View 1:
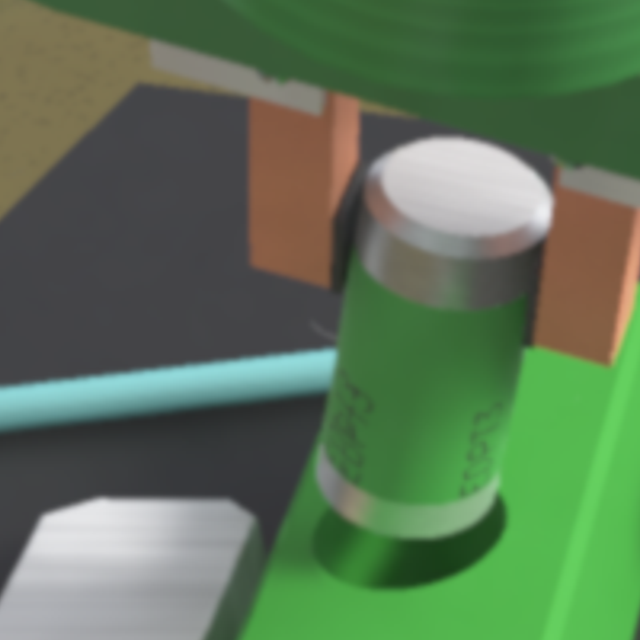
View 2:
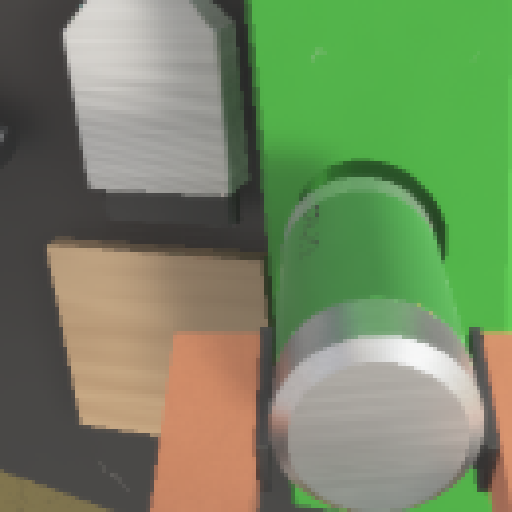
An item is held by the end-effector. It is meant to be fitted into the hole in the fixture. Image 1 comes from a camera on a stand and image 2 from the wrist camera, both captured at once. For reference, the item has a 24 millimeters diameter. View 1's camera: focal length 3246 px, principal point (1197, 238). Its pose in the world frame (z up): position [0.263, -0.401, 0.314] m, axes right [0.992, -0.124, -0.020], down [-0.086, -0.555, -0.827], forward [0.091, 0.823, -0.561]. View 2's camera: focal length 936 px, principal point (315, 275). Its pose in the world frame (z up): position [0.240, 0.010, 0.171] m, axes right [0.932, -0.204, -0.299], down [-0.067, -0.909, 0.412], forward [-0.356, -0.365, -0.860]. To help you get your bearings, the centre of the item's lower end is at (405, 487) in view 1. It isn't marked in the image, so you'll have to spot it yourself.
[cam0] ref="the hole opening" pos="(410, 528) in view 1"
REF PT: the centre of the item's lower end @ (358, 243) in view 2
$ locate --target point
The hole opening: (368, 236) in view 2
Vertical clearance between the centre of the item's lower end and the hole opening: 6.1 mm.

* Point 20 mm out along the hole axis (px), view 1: (387, 412)
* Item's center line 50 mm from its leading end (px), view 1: (459, 201)
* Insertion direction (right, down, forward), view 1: [0.02, 0.83, 0.56]
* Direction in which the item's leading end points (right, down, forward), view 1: [-0.28, 0.77, 0.57]
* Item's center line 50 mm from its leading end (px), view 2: (376, 426)
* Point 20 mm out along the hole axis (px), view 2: (334, 287)
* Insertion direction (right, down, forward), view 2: [0.30, -0.41, 0.86]
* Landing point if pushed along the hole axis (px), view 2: (367, 229)
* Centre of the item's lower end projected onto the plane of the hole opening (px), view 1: (412, 522)
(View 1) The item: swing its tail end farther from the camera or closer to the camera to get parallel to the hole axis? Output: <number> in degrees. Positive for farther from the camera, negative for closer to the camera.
8
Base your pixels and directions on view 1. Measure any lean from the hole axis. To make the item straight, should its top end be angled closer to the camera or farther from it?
It should be angled farther from the camera.
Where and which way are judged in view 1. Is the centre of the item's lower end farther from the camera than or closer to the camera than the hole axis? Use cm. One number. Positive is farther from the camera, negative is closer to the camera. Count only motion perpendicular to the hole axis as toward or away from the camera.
0.12
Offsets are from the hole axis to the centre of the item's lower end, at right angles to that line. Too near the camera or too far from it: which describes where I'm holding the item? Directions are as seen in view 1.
Too far from it.
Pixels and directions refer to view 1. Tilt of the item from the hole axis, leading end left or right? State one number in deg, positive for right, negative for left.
-16
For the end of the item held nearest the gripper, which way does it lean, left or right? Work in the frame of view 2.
right
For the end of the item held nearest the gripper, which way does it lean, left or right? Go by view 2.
right
